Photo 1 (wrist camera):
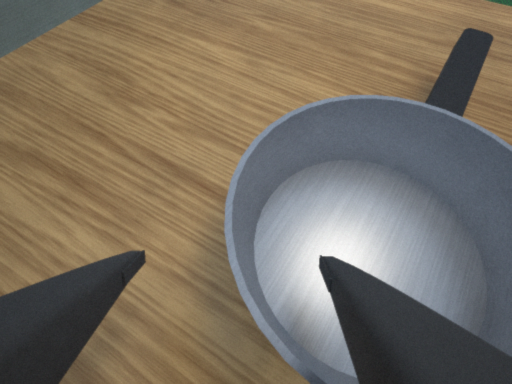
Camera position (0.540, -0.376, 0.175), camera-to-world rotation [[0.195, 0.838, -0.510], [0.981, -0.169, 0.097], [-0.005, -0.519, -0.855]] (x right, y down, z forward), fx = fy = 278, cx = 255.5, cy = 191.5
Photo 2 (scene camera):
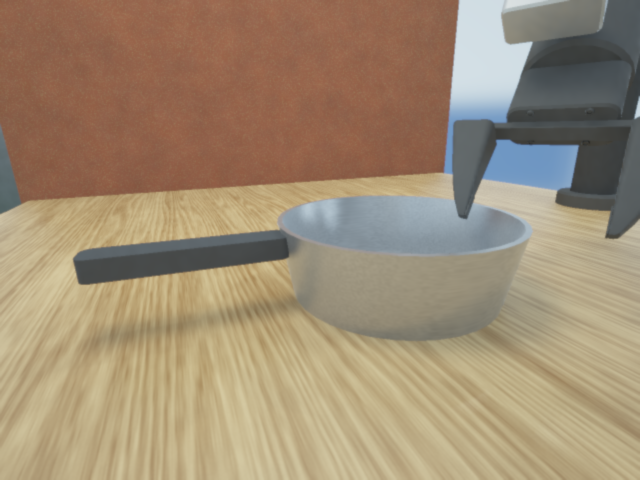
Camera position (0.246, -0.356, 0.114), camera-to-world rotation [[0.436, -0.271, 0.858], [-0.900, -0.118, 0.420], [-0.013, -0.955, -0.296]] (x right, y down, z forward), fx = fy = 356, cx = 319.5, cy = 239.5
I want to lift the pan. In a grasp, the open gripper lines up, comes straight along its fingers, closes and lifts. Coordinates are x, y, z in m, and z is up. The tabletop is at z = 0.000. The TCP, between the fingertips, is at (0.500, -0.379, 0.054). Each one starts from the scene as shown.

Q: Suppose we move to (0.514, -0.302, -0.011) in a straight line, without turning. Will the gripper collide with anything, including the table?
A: Yes.

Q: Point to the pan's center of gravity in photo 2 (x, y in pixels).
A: (385, 263)

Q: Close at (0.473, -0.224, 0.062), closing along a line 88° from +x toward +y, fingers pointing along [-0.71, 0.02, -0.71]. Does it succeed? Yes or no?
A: No
